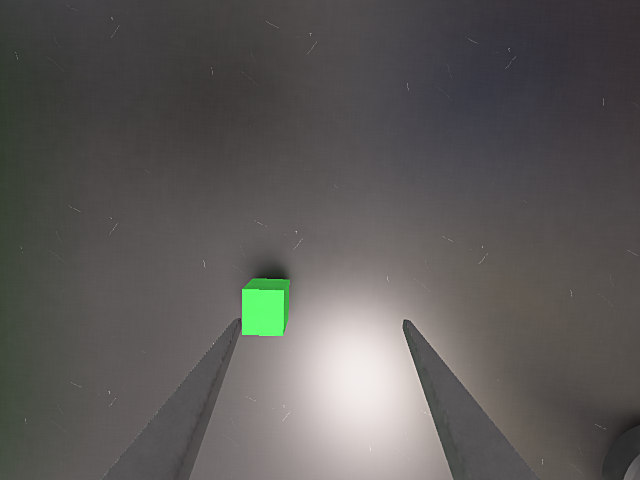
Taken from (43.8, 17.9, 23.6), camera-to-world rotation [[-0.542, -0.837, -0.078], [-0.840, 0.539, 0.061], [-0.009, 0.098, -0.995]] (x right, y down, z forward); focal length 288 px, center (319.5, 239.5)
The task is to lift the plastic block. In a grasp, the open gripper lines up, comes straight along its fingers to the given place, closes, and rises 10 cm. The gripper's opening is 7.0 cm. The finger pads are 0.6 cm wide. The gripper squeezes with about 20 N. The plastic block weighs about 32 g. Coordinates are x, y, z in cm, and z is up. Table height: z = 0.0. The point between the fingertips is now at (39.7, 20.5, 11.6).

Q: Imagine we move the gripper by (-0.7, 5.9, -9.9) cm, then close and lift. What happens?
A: It's held firmly, and lifts cleanly.

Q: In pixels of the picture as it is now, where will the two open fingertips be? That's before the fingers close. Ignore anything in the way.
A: (220, 319) and (308, 320)

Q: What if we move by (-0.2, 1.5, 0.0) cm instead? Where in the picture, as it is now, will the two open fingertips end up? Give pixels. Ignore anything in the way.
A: (215, 344) and (375, 345)

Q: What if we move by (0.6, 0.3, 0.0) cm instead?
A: (228, 313) and (389, 314)

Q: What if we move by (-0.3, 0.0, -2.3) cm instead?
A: (256, 310) and (393, 311)

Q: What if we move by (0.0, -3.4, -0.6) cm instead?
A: (307, 277) and (463, 278)

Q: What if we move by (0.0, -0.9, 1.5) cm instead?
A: (248, 325) and (433, 326)

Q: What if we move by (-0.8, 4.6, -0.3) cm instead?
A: (170, 385) and (323, 387)

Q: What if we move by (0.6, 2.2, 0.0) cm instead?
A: (191, 337) and (351, 339)

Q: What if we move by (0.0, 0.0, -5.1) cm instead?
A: (264, 290) and (379, 291)
